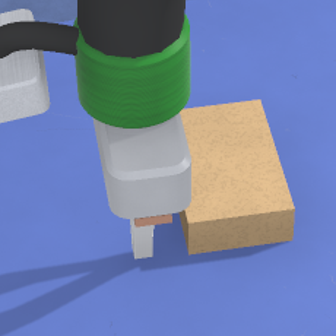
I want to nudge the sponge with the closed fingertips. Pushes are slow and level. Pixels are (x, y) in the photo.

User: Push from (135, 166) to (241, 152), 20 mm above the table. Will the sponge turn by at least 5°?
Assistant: Yes
